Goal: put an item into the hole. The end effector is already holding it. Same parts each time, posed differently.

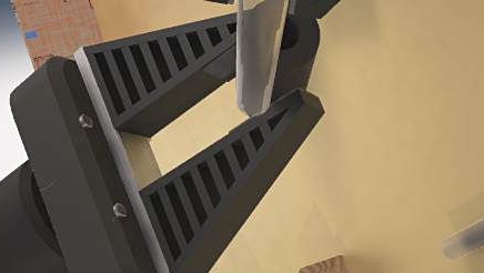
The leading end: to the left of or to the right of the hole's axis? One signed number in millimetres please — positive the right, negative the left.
-5.3

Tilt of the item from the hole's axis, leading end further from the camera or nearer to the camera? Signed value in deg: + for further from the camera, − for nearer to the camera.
6

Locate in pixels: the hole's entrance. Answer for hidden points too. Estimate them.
(282, 32)

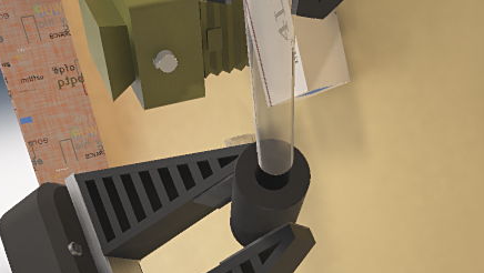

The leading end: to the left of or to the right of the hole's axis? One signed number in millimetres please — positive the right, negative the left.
0.1

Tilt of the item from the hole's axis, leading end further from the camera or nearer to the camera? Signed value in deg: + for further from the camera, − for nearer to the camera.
-2

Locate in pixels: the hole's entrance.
(272, 173)

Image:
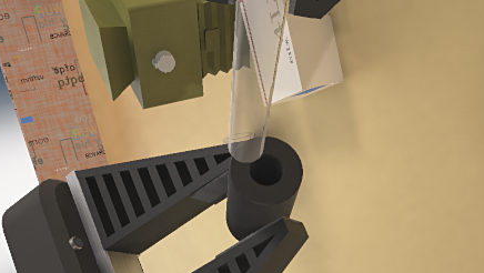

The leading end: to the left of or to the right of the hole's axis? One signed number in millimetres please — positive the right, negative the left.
-6.6

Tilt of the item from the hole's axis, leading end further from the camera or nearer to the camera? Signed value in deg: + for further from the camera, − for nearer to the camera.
0

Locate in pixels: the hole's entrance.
(266, 169)

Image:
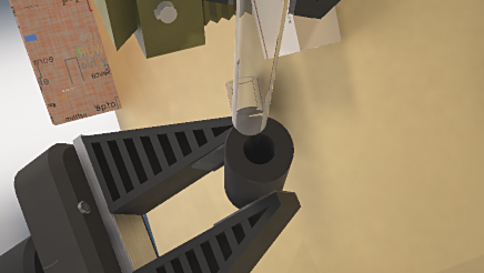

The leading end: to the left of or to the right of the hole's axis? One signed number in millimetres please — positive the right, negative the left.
-4.1

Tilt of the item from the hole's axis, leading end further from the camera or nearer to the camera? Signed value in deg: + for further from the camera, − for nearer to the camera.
0

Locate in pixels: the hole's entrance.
(259, 148)

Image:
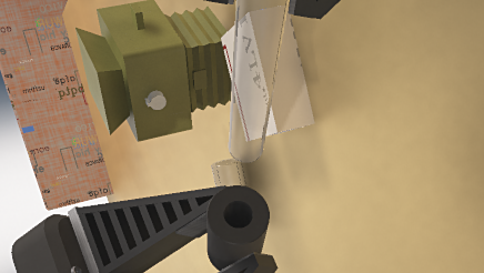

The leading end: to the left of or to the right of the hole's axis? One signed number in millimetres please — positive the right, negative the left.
0.0

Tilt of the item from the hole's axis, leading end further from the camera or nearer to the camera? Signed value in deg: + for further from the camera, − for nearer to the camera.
0

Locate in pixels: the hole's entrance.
(238, 214)

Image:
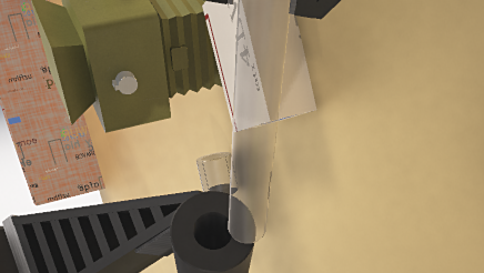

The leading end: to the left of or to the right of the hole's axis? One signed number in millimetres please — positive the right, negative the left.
8.5

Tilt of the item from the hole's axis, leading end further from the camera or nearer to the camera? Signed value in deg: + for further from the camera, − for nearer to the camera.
-24

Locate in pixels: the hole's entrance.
(213, 230)
